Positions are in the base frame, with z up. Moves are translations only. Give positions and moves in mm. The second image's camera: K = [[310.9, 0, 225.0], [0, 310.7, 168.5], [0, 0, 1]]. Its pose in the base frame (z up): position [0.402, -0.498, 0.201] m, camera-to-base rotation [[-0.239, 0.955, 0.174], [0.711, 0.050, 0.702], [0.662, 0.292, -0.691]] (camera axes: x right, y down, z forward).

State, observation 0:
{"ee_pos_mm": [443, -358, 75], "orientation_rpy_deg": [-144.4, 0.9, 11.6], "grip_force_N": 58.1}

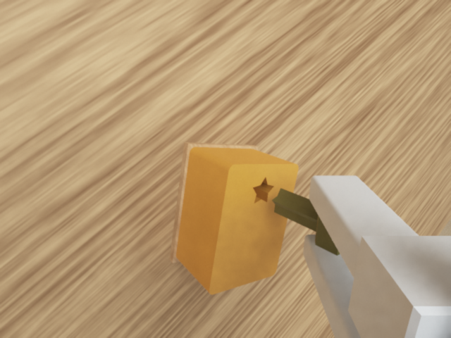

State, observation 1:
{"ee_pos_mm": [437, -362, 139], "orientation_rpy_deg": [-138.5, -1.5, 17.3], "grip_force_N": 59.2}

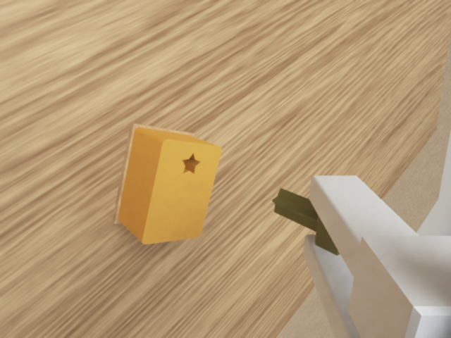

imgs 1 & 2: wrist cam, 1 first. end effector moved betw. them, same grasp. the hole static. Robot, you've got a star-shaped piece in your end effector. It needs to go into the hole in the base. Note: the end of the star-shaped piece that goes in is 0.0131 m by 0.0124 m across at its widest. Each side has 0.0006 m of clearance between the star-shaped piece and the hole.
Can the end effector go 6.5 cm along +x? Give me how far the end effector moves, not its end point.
[65, 0, 0]
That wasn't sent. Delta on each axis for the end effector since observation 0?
[-6, -4, 64]
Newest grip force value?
59.2 N
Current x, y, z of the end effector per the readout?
[437, -362, 139]
